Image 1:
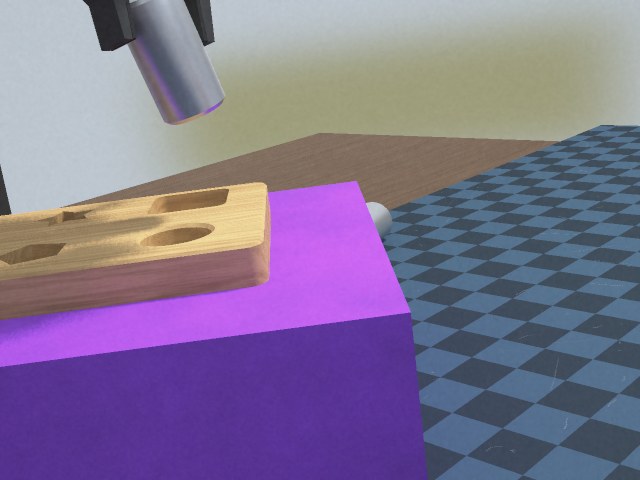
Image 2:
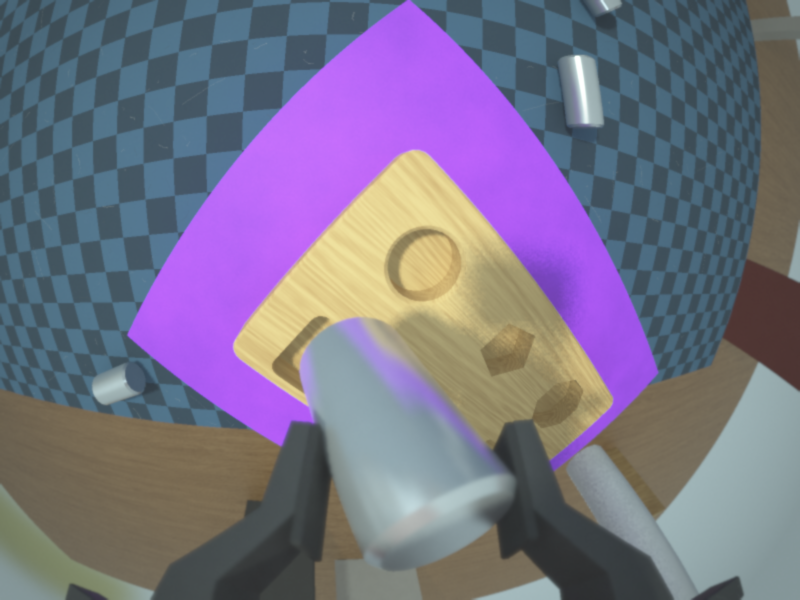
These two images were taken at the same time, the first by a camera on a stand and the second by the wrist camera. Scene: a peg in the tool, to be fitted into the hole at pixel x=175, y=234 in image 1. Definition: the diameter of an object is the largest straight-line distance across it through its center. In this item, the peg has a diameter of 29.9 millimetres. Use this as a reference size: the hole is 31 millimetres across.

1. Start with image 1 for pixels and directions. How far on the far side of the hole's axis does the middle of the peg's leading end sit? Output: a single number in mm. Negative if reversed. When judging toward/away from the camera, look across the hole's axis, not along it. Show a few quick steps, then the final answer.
Image 1: tip at x=196, y=112, hole at x=175, y=234
Image 2: tip at x=351, y=360, hole at x=426, y=267
Let g be the gap along the axis, d the offset away from image 1's camera, and s the offset to the right in image 1
s ≈ 17.9 mm
In image 1 it looks 52.3 mm out along the axis: 0.97 g + 0.25 d - 0.01 s = 52.3
In image 2 it looks -31.9 mm across the axis (right is positive): -0.97 d - 0.24 s = -31.9
Solving: g = 46.8 mm, d = 28.5 mm
Answer: 28.5
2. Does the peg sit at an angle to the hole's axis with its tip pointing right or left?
right
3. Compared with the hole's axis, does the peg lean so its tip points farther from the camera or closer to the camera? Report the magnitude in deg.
farther, 5°
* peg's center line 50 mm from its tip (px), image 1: x=147, y=5
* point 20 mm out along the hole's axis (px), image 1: x=167, y=188
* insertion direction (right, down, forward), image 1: [0.12, 0.95, 0.28]
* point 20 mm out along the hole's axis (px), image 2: x=439, y=284
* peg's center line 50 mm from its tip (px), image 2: x=438, y=516
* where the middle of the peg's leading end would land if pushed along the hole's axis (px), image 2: x=349, y=298
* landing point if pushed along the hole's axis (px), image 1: x=212, y=212
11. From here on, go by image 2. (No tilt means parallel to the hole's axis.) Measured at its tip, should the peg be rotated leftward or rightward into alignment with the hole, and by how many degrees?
Rightward, 13°
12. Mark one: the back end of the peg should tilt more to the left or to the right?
left
